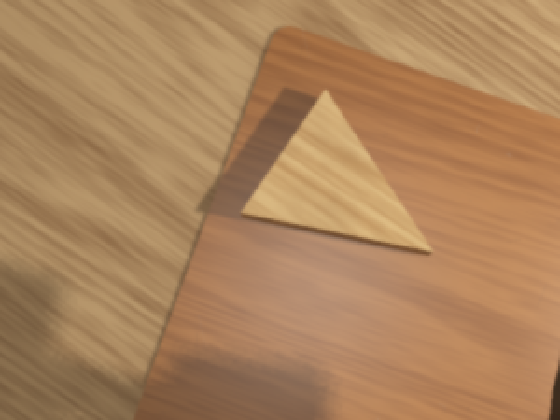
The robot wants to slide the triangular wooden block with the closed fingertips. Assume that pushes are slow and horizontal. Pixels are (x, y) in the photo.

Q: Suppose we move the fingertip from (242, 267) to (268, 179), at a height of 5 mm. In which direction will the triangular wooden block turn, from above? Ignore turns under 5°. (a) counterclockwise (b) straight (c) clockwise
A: c
